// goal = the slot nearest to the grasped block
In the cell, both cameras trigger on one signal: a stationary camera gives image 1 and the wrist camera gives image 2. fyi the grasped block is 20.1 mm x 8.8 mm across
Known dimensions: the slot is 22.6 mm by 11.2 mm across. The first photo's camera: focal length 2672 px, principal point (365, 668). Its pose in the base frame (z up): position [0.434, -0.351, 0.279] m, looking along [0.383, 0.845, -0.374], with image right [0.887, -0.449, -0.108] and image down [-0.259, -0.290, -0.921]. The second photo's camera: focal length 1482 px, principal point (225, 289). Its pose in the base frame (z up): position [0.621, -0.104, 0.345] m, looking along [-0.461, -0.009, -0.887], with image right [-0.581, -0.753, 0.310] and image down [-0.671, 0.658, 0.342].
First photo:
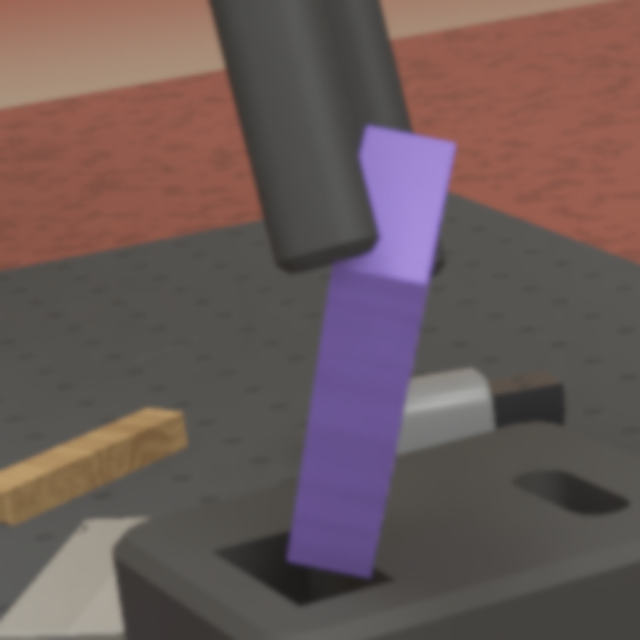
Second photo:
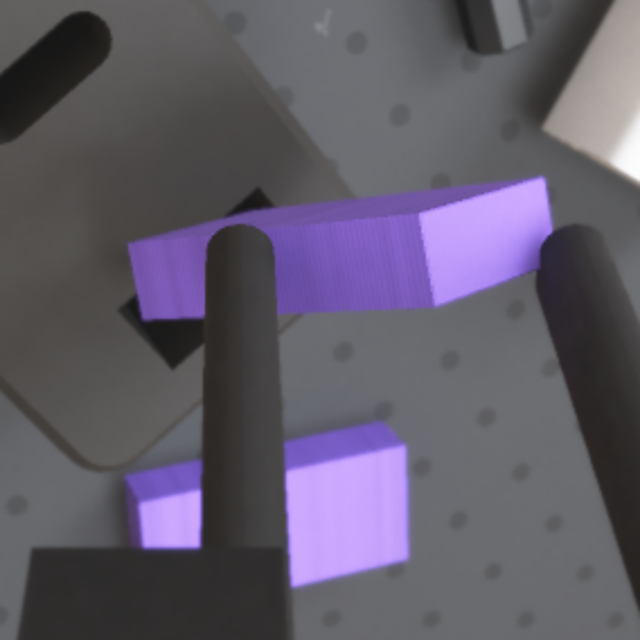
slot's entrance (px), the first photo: (301, 565)
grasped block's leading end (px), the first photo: (344, 500)
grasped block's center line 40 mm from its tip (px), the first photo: (392, 218)
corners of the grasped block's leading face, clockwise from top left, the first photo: (319, 425), (398, 441), (369, 578), (287, 561)
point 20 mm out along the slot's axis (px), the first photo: (278, 384)
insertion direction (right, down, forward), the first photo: [0.11, 0.92, 0.37]
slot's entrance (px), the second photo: (215, 279)
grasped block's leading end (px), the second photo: (198, 263)
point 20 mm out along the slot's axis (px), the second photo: (270, 341)
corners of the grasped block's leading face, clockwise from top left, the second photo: (126, 243), (251, 210), (265, 281), (141, 319)
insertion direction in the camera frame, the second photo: [-0.31, -0.34, 0.89]
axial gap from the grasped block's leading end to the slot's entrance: 5.8 mm
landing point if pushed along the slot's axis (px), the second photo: (184, 247)
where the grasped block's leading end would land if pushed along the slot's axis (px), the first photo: (350, 551)
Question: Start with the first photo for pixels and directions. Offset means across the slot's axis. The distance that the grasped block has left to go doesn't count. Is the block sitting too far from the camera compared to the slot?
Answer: Yes
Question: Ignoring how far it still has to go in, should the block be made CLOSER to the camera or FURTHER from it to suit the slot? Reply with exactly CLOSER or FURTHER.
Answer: CLOSER
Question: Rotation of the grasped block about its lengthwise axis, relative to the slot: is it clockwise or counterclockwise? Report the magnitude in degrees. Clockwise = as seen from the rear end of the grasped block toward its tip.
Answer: clockwise, 36 degrees
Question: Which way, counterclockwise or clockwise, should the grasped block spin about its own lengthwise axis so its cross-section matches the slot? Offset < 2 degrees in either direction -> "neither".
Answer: counterclockwise
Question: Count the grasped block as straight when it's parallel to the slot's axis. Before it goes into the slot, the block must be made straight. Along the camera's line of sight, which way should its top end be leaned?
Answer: Away from the camera
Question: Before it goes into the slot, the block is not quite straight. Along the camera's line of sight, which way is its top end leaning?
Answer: Toward the camera
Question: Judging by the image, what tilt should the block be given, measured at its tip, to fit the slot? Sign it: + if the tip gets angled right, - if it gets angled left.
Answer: 11°
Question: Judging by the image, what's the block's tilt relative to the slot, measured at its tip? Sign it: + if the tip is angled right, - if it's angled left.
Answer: -11°
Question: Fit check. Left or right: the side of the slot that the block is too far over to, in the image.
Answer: Right
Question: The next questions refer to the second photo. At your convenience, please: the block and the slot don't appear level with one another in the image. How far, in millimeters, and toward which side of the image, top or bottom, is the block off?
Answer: Toward the top, 4.6 mm
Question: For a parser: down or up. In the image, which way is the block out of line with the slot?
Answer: up
